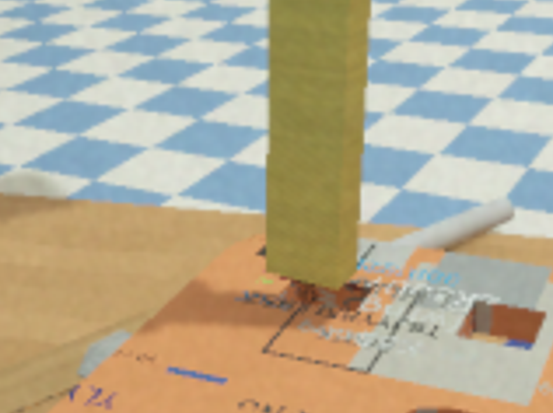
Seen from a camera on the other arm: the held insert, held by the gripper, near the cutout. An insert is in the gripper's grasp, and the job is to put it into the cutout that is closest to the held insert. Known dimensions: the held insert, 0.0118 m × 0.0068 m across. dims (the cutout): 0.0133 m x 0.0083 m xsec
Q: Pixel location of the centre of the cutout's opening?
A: (325, 292)

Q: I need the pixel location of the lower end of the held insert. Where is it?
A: (311, 272)

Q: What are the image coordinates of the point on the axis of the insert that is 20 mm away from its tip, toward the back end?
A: (315, 143)

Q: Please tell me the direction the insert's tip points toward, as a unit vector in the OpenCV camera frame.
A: [-0.04, 0.90, 0.43]

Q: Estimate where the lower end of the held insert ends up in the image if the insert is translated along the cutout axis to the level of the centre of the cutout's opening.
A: (313, 310)

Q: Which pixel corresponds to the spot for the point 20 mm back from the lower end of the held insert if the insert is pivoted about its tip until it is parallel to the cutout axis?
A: (306, 146)

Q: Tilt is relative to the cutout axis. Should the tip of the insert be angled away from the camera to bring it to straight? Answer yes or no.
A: yes

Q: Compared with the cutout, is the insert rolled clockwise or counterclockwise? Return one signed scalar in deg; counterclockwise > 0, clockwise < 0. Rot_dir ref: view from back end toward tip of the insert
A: -4

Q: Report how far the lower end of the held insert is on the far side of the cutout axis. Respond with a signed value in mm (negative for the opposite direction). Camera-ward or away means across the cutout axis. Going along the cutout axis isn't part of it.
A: -5

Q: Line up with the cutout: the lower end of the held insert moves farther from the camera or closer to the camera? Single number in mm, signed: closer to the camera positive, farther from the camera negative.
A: -5

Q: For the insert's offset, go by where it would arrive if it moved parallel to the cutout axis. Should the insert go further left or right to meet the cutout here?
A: right

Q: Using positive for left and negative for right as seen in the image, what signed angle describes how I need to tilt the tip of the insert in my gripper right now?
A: -4°

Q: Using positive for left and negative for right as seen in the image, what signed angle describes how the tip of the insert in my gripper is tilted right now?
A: 4°

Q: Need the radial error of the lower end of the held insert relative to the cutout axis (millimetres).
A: 6
